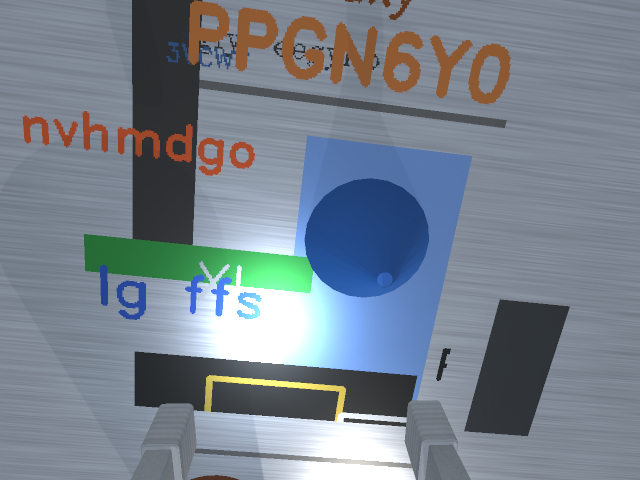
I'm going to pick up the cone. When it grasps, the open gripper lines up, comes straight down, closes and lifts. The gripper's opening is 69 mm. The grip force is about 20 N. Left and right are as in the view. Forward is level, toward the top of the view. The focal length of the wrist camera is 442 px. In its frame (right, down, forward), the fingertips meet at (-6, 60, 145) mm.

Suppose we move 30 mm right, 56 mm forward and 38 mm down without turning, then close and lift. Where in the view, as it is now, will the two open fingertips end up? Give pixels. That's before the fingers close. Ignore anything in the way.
(286, 225) and (470, 226)

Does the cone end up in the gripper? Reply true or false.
false

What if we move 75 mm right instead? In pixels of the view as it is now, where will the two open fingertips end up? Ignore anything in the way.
(423, 419) and (625, 416)

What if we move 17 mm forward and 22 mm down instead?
(205, 343) and (395, 341)

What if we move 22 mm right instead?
(262, 423) and (470, 420)

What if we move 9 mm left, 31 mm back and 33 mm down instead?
(197, 430) and (362, 428)

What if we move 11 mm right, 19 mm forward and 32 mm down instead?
(240, 323) and (419, 322)
